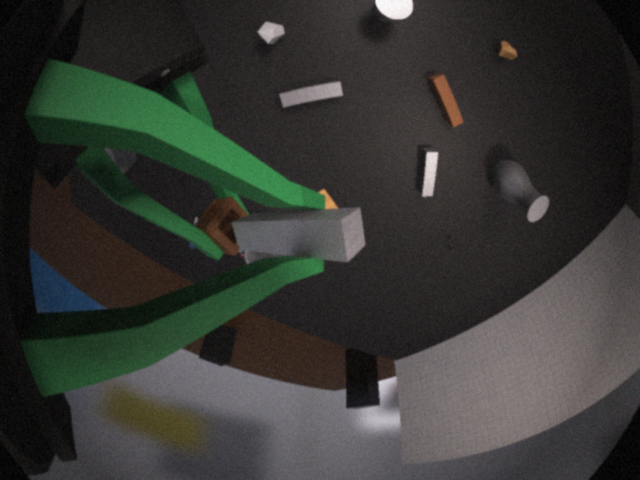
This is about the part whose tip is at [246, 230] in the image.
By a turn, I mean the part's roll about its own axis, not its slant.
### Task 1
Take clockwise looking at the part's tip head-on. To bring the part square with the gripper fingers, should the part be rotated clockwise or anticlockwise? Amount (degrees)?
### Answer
anticlockwise, 21°
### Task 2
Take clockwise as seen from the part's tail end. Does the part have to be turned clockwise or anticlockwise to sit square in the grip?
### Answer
clockwise
